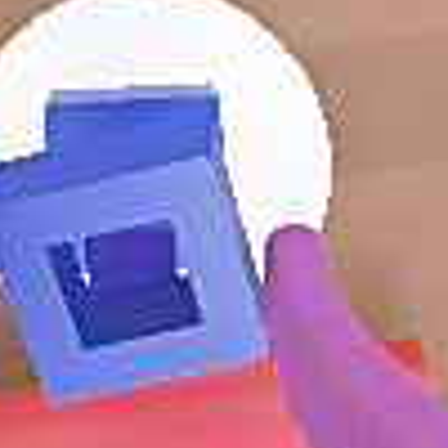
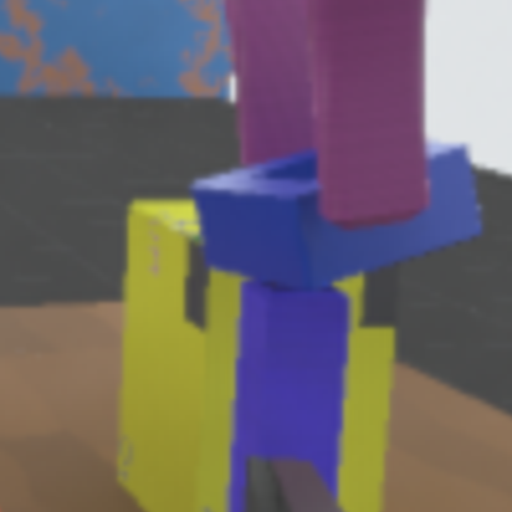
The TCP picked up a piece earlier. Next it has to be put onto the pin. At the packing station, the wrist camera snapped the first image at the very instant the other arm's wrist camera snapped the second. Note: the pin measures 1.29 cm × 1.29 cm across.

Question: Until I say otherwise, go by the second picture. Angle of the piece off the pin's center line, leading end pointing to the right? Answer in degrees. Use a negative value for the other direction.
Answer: +14
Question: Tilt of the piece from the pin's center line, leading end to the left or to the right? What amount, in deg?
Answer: right, 14°
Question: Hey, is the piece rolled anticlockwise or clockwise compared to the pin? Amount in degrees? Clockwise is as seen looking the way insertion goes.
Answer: anticlockwise, 13°
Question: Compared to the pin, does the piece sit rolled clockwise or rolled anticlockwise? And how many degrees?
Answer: anticlockwise, 13°
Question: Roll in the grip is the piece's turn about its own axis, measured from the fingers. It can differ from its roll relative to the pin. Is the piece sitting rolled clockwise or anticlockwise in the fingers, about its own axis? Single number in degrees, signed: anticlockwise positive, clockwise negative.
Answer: +16
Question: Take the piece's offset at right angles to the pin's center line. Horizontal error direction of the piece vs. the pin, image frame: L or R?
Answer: R
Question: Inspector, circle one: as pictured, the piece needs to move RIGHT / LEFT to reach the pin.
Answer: Left
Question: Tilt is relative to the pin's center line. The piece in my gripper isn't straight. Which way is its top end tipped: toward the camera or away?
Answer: Toward the camera.
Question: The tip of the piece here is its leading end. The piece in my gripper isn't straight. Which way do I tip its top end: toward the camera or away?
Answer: Away from the camera.
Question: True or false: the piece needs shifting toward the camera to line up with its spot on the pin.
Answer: True
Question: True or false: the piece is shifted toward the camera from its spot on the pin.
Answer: False
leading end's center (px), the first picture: [130, 233]
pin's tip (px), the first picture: [131, 268]
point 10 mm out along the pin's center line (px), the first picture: [130, 290]
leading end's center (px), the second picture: [339, 251]
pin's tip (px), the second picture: [296, 283]
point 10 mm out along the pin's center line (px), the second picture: [300, 217]
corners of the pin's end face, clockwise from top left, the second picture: [251, 275], [317, 275], [342, 290], [273, 291]
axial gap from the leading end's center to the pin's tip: 5 mm
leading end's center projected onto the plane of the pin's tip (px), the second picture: [337, 283]
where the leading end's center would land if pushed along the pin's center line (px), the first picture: [130, 224]
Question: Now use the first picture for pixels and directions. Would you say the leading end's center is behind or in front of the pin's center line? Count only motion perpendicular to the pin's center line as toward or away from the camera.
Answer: in front
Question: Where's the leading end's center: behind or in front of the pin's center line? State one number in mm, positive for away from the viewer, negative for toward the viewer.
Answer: -6
